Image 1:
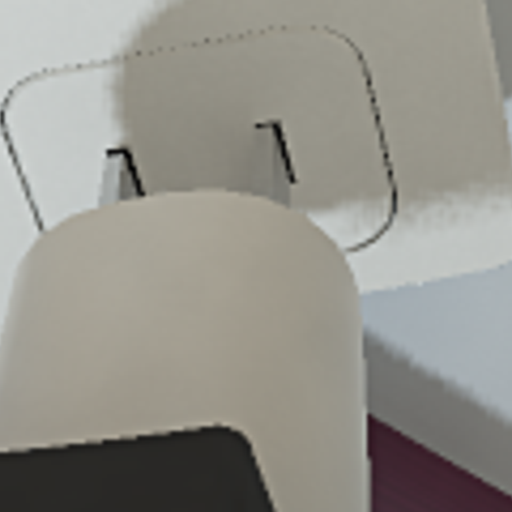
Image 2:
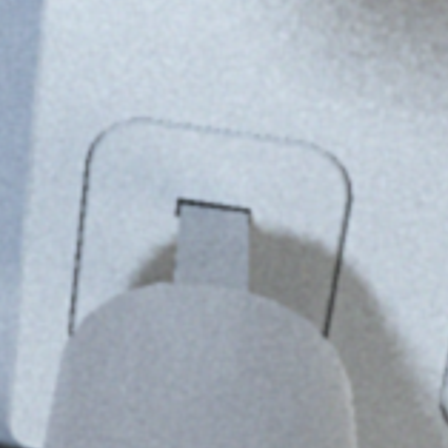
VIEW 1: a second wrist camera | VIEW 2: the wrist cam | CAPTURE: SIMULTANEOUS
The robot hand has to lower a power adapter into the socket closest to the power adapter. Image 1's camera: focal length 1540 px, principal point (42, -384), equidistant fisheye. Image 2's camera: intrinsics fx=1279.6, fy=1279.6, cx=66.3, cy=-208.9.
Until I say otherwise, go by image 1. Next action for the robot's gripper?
It's lined up and straight, so push it straight in.
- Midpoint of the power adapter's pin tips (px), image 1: (198, 168)
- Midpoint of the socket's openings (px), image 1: (201, 167)
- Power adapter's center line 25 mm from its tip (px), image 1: (180, 379)
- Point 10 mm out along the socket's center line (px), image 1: (195, 244)
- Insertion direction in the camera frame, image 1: [0.13, -0.30, 0.95]
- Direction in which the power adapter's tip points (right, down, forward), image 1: [0.13, -0.30, 0.95]
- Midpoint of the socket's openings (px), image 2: (205, 269)
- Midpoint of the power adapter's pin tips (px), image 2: (206, 268)
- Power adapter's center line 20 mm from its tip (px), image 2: (199, 431)
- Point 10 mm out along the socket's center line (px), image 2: (201, 343)
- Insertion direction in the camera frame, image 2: [0.13, -0.30, 0.95]
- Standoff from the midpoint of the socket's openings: 0 mm
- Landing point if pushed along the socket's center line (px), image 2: (206, 267)
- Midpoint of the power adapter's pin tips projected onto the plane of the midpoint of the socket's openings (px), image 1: (198, 166)
